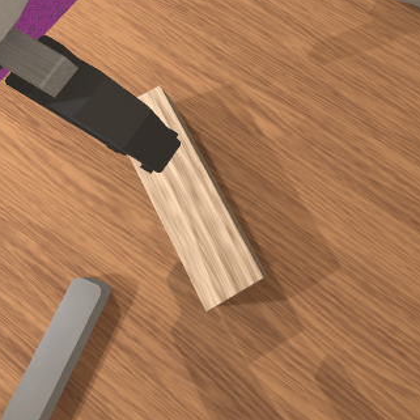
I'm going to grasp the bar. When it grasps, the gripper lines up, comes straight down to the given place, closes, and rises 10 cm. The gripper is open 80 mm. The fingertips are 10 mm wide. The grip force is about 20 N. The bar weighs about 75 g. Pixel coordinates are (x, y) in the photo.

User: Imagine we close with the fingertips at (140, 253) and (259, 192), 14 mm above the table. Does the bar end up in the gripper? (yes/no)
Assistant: yes
